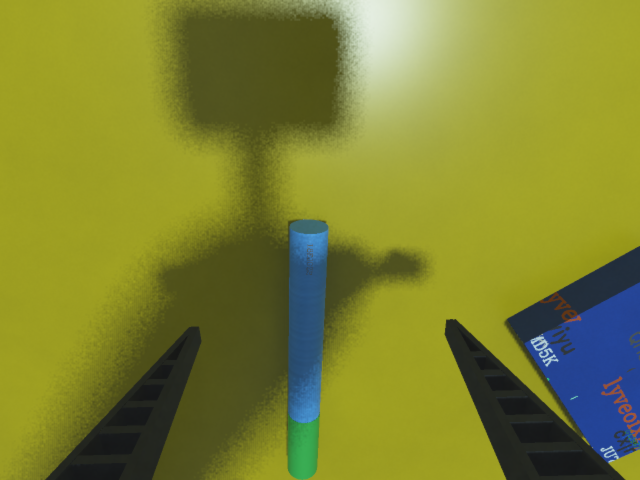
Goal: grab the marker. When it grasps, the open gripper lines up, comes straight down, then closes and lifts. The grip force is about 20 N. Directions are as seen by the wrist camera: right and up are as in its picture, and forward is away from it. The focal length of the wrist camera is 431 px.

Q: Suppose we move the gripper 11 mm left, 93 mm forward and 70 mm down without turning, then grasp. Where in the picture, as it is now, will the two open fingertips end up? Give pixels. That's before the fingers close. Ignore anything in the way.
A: (229, 430) and (372, 426)

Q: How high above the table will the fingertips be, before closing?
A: 8 mm

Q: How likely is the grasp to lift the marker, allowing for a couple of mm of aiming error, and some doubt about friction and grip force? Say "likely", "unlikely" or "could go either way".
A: likely

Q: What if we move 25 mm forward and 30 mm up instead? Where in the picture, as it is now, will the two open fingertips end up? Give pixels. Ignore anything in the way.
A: (219, 235) and (425, 230)

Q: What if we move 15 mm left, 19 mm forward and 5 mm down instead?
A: (171, 337) and (384, 331)

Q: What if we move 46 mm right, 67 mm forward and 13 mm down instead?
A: (340, 330) and (502, 326)

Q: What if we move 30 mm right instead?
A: (298, 334) and (543, 327)
